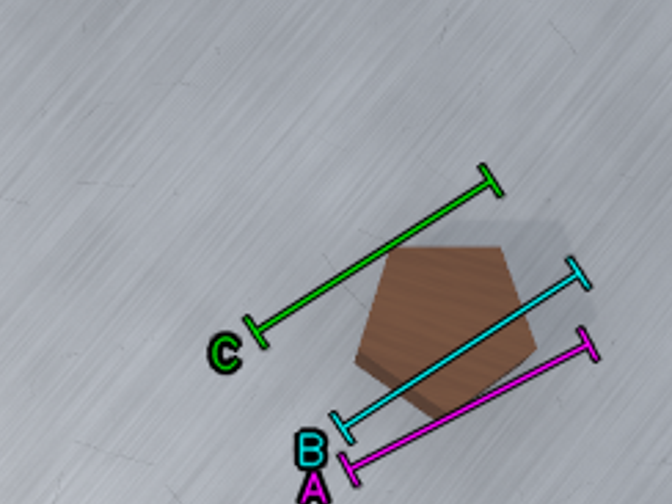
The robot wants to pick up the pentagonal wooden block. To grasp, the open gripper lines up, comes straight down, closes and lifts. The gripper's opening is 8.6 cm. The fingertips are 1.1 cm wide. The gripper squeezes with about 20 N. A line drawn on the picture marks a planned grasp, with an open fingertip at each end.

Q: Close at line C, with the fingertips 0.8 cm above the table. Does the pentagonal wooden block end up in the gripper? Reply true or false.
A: false
